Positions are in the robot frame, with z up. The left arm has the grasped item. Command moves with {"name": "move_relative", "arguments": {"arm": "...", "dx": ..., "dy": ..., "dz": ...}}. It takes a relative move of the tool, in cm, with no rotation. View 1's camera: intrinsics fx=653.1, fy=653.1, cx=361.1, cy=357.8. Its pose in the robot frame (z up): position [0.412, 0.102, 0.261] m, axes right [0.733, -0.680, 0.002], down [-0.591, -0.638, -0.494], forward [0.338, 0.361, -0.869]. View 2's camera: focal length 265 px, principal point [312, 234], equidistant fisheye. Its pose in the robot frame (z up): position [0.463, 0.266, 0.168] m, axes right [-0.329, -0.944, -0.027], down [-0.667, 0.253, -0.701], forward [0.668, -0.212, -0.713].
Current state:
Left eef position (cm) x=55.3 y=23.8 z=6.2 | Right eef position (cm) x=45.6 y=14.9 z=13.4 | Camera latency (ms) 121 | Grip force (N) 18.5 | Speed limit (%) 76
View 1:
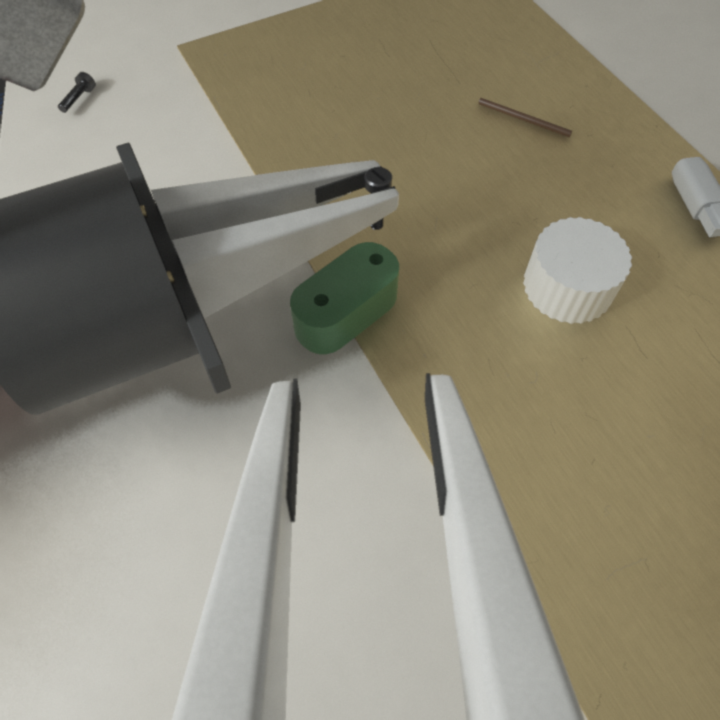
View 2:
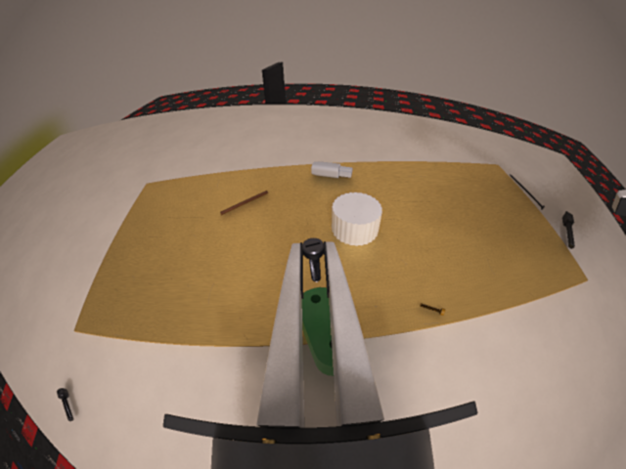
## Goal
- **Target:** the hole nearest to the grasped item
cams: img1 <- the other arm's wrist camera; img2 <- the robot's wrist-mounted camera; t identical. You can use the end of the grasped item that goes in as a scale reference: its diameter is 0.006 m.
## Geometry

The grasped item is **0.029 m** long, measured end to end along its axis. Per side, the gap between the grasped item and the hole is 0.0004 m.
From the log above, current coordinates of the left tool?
x=55.3 y=23.8 z=6.2
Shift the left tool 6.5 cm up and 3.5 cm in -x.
{"name": "move_relative", "arguments": {"arm": "left", "dx": -3.5, "dy": 0.0, "dz": 6.5}}
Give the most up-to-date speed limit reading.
76%
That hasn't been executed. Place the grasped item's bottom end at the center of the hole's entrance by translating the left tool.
{"name": "move_relative", "arguments": {"arm": "left", "dx": 0.1, "dy": 0.1, "dz": -2.5}}
